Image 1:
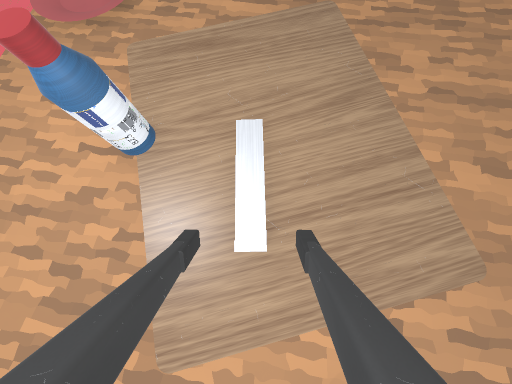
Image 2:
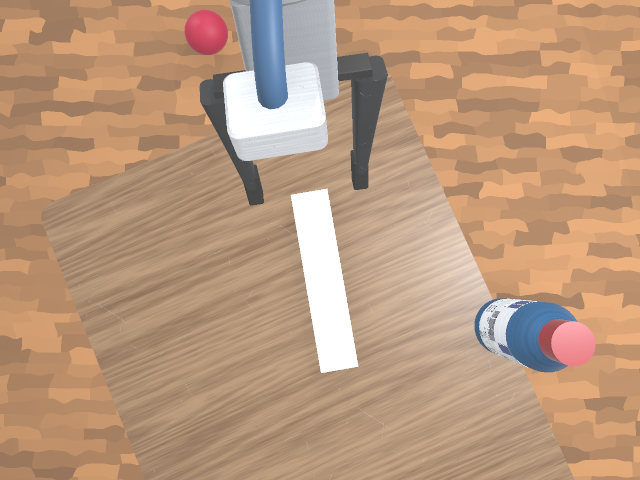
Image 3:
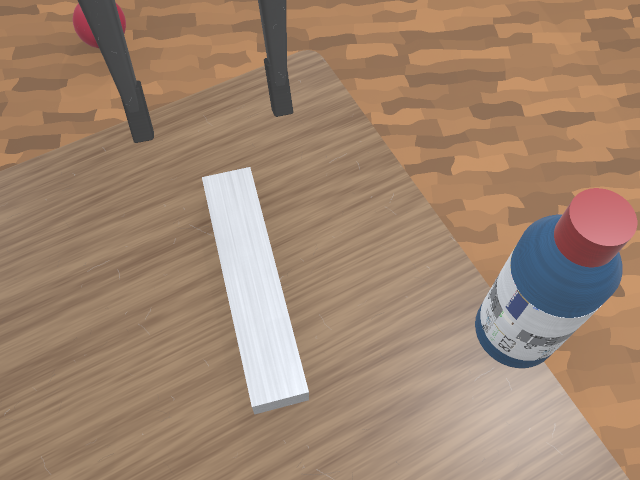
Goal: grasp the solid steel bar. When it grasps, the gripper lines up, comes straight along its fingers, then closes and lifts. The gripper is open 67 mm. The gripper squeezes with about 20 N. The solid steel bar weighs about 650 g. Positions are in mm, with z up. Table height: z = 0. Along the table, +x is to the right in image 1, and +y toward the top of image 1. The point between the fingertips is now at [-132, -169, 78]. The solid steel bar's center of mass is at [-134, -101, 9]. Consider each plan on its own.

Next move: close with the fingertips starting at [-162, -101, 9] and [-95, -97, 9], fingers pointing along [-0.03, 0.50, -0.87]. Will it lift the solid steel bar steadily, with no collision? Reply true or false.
true

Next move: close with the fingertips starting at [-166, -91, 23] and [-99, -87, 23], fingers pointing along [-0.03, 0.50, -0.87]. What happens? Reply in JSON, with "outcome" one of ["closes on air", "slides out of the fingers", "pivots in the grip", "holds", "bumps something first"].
{"outcome": "closes on air"}

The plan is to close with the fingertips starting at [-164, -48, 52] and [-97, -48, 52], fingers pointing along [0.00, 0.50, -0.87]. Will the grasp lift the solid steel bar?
No

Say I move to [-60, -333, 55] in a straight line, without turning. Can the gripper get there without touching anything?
Yes.

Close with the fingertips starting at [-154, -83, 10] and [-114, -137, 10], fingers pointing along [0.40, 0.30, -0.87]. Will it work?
No
